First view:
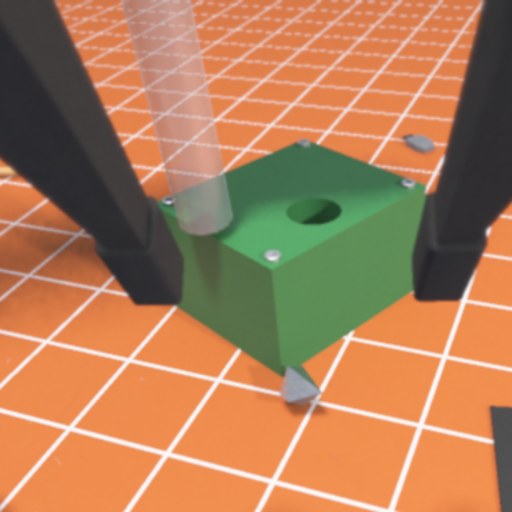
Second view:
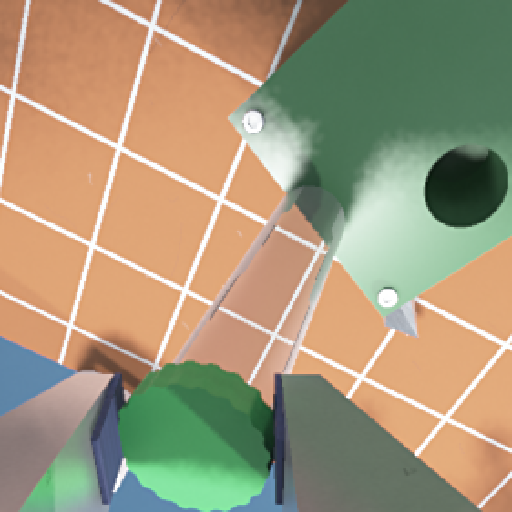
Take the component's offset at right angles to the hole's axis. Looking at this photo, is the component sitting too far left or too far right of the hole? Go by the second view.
It's sitting too far left.
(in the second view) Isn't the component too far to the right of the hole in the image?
No
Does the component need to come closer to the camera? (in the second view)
Yes.
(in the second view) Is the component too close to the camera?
No.
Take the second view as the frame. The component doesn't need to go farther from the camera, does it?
No, it doesn't.
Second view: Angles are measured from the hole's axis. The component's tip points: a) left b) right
b
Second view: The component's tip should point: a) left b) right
a
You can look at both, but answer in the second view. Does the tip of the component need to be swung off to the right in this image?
No.
